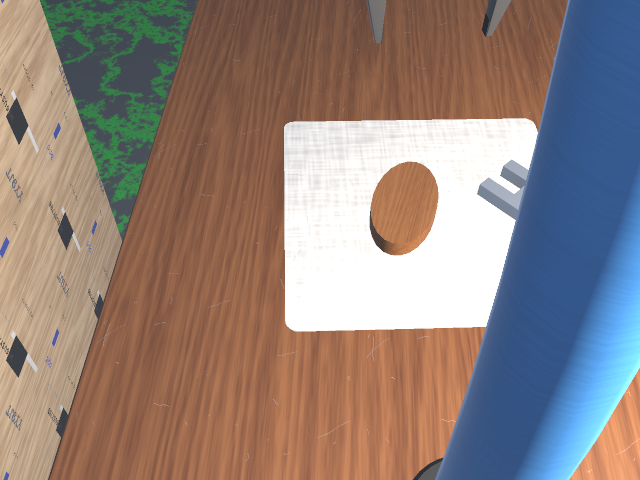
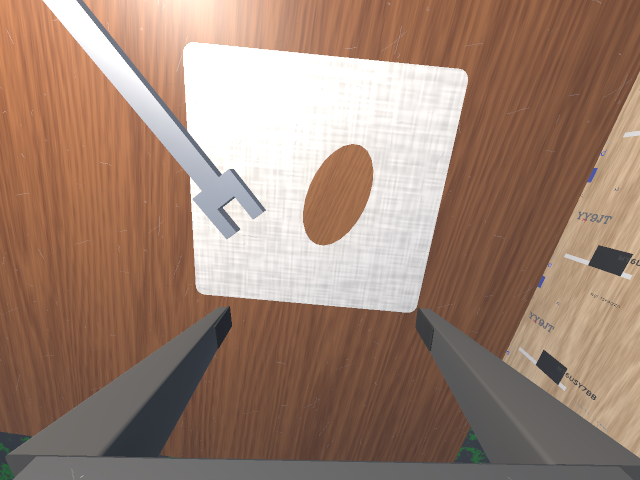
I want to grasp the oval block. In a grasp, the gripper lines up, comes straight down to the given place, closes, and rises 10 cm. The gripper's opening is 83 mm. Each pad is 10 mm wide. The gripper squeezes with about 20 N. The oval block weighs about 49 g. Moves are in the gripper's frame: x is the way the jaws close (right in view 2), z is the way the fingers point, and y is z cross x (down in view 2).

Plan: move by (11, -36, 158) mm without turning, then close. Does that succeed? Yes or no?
Yes

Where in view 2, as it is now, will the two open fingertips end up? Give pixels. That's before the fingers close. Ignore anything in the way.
(294, 199) and (373, 199)

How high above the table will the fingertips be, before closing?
5 mm

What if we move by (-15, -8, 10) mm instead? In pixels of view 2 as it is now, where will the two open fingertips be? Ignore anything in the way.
(207, 288) and (379, 289)

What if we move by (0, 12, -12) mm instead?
(222, 358) and (424, 361)
